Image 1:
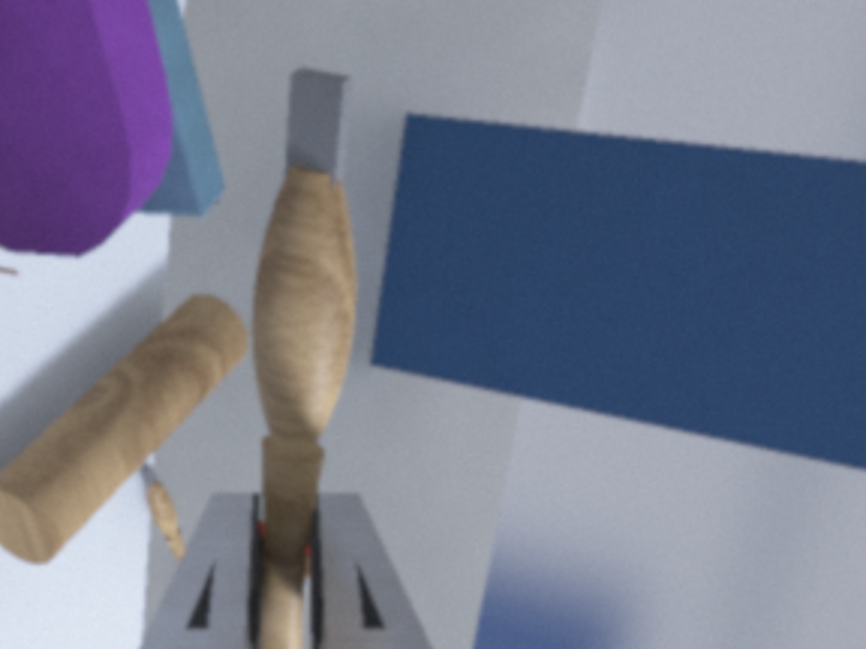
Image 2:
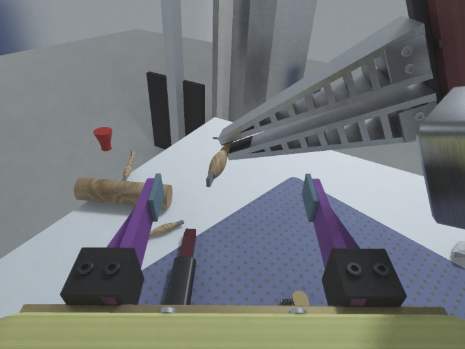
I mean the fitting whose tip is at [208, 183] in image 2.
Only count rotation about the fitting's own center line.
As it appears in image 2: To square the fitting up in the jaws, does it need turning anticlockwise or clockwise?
anticlockwise
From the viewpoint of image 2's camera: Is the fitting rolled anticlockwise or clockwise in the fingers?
clockwise
